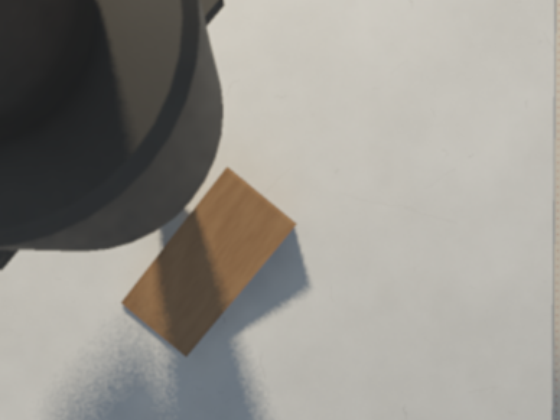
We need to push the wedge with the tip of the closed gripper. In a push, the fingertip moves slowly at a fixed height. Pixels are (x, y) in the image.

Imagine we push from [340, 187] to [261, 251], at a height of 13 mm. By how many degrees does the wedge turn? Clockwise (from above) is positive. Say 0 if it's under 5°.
14
